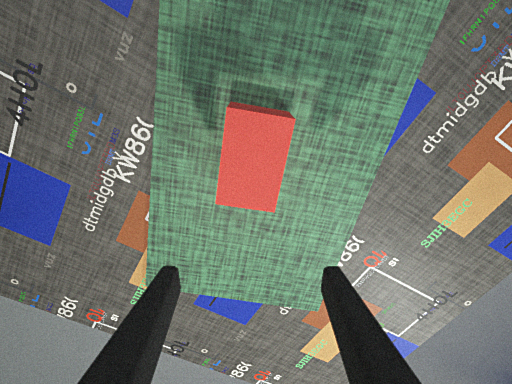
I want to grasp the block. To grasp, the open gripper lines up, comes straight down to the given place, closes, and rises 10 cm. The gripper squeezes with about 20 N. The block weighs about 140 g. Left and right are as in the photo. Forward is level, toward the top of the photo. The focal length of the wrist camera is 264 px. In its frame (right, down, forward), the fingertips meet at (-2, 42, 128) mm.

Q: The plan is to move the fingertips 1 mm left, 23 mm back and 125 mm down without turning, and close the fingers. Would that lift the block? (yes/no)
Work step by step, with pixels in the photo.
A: Open fingertips: (214, 203) and (287, 204)
Their height above the table: 12 mm
Way in: clear.
The fingers overlap it by 28 mm from their tips.
They meet a corner or a slope.
That's too steep for friction to hold.
Answer: no

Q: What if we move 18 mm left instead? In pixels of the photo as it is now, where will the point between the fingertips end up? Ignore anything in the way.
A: (213, 278)

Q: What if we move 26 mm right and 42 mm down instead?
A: (292, 230)
